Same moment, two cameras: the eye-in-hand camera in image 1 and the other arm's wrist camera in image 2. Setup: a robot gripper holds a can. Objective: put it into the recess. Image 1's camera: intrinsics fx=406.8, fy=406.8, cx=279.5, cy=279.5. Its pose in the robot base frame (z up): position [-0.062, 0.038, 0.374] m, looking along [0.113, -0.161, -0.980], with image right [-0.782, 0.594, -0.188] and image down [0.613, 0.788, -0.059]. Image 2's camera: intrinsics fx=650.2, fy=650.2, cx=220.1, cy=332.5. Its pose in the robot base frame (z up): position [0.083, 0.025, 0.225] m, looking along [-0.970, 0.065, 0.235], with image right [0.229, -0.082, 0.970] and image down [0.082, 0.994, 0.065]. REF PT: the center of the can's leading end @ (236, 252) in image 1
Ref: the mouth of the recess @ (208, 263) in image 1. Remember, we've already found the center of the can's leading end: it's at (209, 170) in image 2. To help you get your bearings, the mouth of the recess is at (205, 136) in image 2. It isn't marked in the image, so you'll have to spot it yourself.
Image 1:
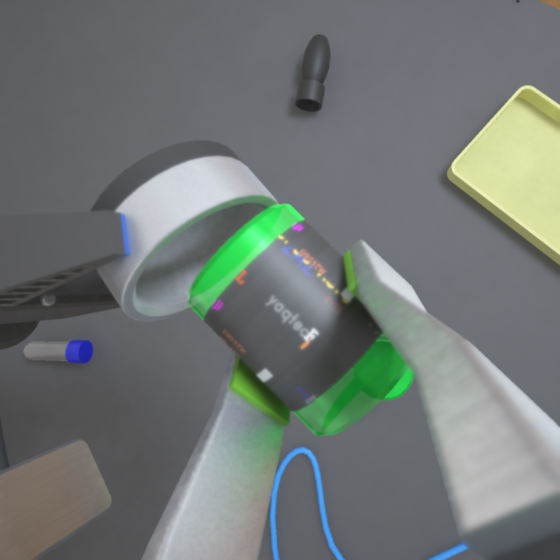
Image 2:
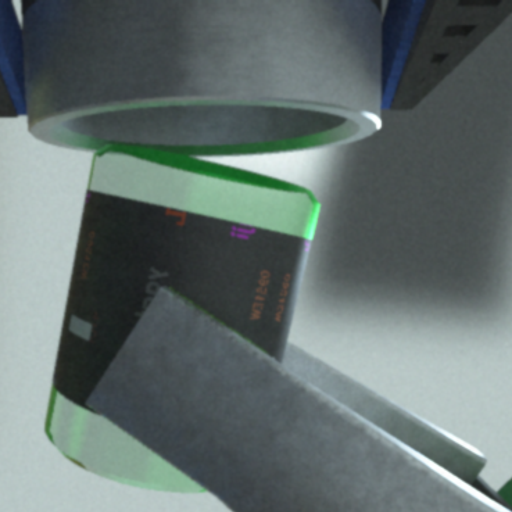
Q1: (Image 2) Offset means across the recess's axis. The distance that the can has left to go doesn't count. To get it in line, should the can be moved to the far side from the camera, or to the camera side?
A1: To the camera side, 10 mm.
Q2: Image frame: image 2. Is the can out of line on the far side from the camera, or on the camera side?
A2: On the far side from the camera, 10 mm.
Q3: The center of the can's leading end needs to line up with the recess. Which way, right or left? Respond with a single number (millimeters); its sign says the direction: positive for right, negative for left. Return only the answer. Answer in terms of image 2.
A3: -1
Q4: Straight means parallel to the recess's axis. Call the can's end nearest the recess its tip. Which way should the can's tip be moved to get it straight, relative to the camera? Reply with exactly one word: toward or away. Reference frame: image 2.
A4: away
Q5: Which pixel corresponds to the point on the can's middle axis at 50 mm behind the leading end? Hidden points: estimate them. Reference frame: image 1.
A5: (350, 365)
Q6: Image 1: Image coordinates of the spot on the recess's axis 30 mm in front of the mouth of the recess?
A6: (263, 334)
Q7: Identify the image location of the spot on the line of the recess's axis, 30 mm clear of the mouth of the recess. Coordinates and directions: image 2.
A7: (208, 305)
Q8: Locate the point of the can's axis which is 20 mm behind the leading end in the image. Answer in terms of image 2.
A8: (188, 271)
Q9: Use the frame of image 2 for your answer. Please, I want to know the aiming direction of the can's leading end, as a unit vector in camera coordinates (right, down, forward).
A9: [0.21, -0.96, -0.16]
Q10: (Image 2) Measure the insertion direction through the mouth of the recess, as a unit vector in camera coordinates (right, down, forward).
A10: [-0.02, -0.99, -0.14]
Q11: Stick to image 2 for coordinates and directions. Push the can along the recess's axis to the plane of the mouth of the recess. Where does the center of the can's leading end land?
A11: (209, 144)
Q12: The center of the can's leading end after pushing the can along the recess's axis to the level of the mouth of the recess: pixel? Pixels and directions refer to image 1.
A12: (228, 241)
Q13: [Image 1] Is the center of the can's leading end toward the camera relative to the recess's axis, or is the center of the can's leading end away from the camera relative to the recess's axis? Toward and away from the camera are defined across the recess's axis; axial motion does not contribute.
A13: Toward
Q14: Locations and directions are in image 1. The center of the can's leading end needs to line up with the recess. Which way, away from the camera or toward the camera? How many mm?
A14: Away, 5 mm
